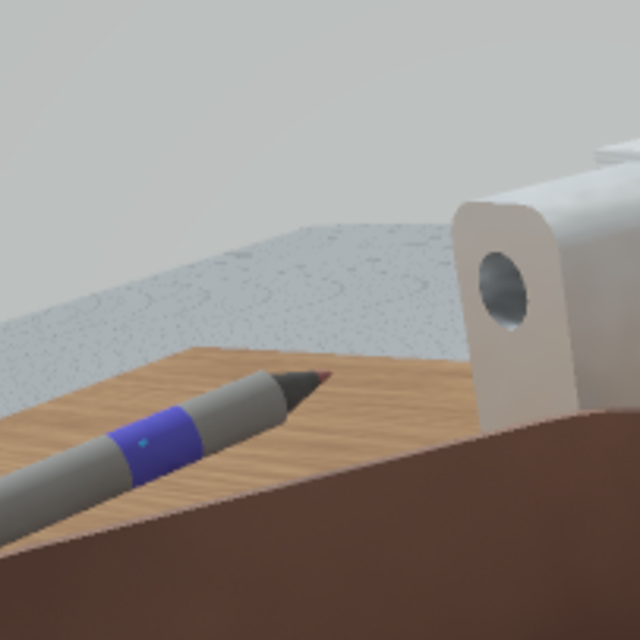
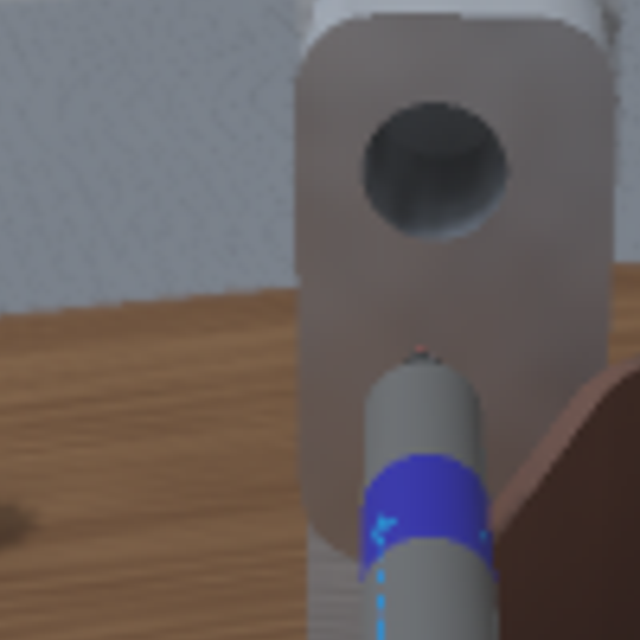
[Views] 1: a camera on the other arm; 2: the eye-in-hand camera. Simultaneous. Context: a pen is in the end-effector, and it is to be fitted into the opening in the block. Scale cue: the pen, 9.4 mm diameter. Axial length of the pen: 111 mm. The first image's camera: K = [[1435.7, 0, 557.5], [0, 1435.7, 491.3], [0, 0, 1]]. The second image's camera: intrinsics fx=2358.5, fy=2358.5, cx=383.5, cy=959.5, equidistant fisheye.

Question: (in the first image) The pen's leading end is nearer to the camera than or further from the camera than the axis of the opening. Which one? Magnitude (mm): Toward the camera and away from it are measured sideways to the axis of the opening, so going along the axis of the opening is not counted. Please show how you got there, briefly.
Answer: The first image: leading end at (330, 372), opening at (502, 290)
The second image: leading end at (421, 352), opening at (434, 171)
Let g be the gap along the axis, d the offset away from the first image's camera, and s the offset downward in the first image
s ≈ 4.8 mm
In the first image it looks 31.5 mm out along the axis: 0.82 g + 0.58 d - 0.01 s = 31.5
In the second image it looks -0.2 mm across the axis (right is positive): -0.95 d + 0.31 s = -0.2
Solving: g = 37.2 mm, d = 1.8 mm
=> Further, 1.8 mm
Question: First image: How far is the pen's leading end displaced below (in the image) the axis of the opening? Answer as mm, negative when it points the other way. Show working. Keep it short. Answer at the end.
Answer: Leading end at (330, 372), opening at (502, 290)
Gap along the axis ≈ 37.3 mm
Pushed straight in, it lands at (504, 318)
Its miss has a component of 26.9 px toward the bottom of the picture
Scale that way ≈ 5.57 px/mm
Offset = 26.9 / 5.57 = 4.8 mm
=> 4.8
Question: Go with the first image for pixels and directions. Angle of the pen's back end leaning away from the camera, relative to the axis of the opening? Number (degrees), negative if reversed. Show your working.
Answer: If it were straight, the pen would be seen about 62° from end-on
It's seen about 62° from end-on
Its back end leans 62 - 62 = 0°
=> 0
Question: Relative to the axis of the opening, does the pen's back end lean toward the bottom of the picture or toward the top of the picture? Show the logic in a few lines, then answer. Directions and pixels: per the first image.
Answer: Leading end at (330, 372)
50 mm back along its center line: (54, 489)
If it were straight, that would be at (41, 462)
The difference has a component of 29.5 px toward the bottom of the picture
At about 6.83 px/mm, that's 29.5 / 6.83 = 4.3 mm
Its back end leans asin(4.3 / 50) = 5° that way, so its leading end points toward the top of the picture
=> Down
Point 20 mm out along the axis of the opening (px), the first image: (411, 317)
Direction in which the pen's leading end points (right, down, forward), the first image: [0.73, -0.39, 0.57]
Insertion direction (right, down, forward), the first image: [0.76, -0.31, 0.57]
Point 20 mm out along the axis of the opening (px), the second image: (431, 232)
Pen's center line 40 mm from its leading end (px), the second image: (428, 595)
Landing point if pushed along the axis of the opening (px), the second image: (429, 221)
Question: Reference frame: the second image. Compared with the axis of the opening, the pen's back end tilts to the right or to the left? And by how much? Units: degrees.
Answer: Right, 2 deg
